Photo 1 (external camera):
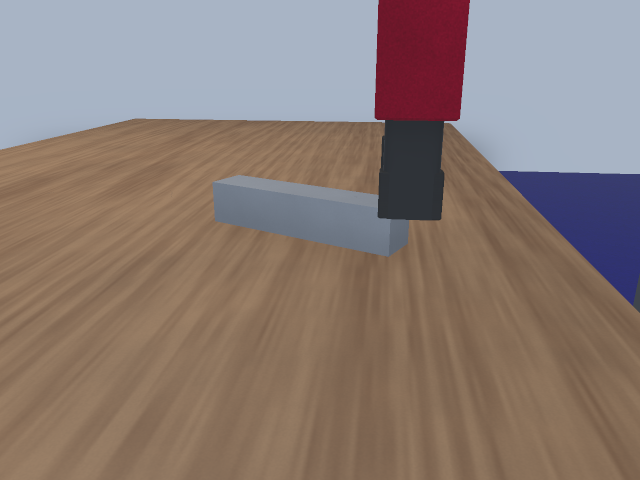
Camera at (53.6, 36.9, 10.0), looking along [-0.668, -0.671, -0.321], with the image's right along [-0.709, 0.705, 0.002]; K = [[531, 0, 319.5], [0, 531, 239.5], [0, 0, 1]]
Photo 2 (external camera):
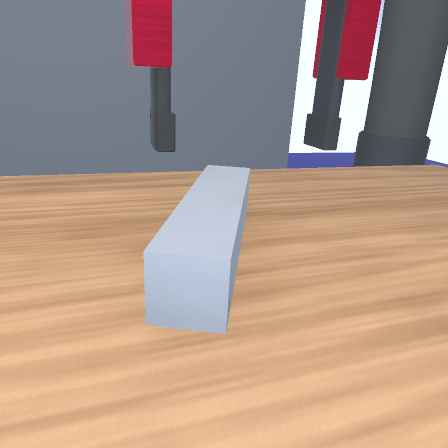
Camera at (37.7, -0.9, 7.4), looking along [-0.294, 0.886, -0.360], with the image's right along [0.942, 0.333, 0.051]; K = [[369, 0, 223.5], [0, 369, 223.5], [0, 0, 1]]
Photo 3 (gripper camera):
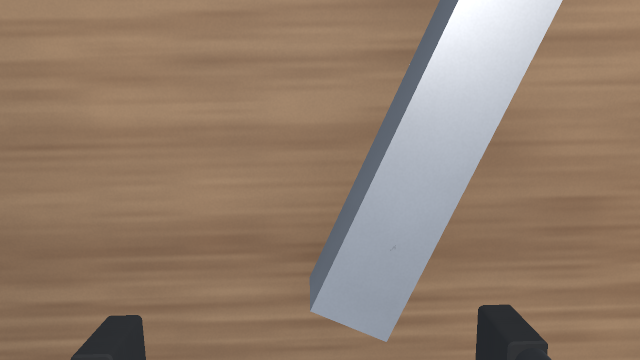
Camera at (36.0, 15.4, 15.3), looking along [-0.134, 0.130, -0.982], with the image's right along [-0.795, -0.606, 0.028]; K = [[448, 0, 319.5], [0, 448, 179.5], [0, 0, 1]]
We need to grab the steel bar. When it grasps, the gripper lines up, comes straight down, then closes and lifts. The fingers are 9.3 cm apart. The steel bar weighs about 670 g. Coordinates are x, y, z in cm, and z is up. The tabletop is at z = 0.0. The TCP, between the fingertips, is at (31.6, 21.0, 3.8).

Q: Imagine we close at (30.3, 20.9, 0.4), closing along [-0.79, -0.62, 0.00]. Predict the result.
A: It slips out as the fingers close.
